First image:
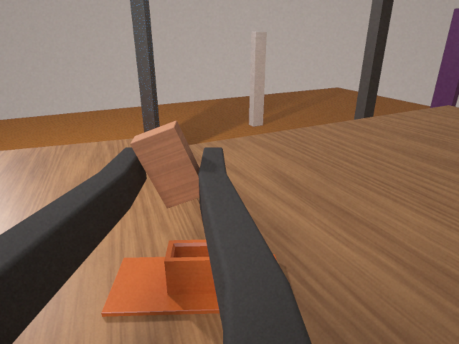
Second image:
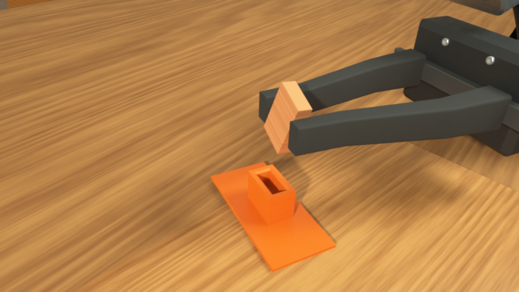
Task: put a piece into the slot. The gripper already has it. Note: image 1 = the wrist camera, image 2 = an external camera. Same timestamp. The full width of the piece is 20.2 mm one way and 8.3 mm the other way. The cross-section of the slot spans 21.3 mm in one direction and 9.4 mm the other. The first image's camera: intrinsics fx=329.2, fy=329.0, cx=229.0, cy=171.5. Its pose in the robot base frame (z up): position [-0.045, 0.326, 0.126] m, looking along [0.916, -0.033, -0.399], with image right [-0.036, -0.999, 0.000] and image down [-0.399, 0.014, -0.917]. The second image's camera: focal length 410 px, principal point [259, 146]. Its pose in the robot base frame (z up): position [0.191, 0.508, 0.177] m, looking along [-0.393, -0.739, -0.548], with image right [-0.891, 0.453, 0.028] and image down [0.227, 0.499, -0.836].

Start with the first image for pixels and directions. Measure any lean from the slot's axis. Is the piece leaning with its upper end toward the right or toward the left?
Its upper end is leaning toward the left.
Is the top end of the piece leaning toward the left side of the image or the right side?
Left side
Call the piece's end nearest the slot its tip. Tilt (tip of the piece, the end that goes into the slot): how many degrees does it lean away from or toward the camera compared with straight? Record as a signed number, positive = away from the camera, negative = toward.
2°
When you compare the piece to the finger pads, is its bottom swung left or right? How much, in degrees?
21° right
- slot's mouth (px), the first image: [195, 249]
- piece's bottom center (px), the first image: [188, 197]
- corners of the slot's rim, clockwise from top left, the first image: [175, 244], [216, 243], [216, 255], [173, 256]
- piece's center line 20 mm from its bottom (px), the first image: [169, 161]
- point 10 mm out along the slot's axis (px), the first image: [194, 233]
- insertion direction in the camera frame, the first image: [0.00, 0.92, 0.40]
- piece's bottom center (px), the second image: [276, 139]
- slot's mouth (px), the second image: [271, 180]
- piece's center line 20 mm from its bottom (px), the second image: [287, 115]
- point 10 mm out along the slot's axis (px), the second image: [272, 167]
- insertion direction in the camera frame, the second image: [-0.03, 0.84, 0.55]
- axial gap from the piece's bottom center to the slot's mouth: 30 mm
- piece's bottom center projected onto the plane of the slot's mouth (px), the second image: [274, 182]
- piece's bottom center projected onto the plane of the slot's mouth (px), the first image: [191, 250]
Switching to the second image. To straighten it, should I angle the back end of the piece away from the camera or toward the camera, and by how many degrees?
Away from the camera, 16 degrees
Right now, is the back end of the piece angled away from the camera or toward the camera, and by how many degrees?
Toward the camera, 16 degrees
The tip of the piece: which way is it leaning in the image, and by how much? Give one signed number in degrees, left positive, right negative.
14°
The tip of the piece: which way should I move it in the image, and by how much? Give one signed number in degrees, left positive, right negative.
-14°
